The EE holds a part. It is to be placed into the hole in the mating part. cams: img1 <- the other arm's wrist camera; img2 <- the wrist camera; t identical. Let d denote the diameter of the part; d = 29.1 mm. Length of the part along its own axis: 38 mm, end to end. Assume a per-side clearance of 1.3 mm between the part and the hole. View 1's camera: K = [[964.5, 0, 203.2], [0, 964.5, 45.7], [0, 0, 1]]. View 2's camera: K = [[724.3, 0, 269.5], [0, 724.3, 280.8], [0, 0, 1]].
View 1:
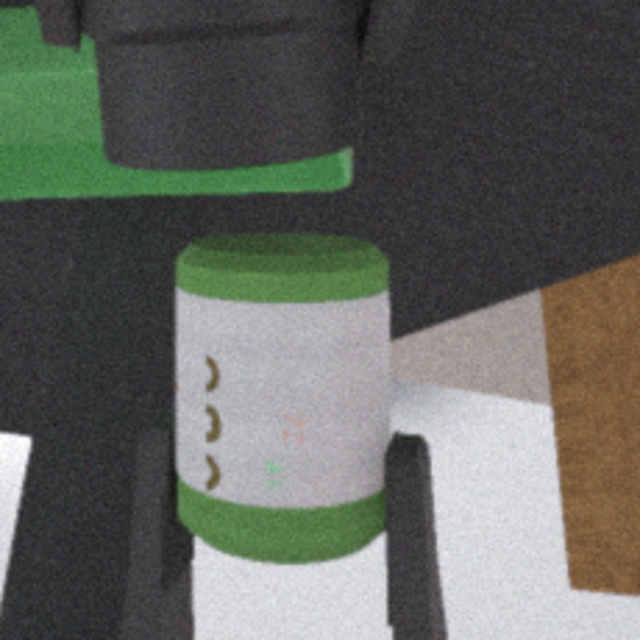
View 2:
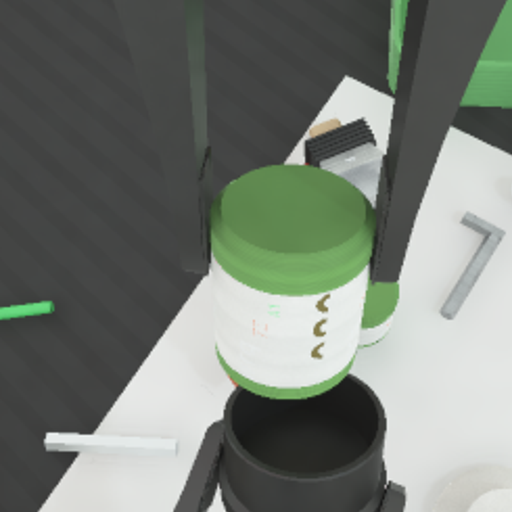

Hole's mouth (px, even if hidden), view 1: (233,146)
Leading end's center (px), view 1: (281,243)
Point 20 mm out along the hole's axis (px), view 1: (245,291)
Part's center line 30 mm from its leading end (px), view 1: (283,465)
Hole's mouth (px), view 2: (304,414)
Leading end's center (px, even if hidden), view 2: (285,348)
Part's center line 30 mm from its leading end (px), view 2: (291,239)
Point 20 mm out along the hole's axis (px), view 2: (307,343)
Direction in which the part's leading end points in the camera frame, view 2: [-0.02, 0.72, 0.69]
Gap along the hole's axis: 0.015 m
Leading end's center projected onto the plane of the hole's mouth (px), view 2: (284,399)
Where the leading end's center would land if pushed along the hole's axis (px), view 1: (273,140)
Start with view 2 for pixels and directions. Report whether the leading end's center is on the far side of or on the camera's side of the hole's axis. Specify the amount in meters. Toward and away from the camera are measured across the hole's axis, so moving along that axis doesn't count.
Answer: Far side, 0.005 m
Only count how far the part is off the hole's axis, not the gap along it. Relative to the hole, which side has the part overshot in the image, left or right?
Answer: Left
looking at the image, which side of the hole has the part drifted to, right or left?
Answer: left
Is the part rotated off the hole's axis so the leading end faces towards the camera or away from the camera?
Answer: Away
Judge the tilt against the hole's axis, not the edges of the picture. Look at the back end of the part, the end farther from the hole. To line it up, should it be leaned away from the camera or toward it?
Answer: Away
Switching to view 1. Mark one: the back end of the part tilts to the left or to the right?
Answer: left
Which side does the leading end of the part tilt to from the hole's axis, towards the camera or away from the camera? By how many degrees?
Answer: Away, 8°
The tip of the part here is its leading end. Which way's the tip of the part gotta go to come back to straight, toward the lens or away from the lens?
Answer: Toward
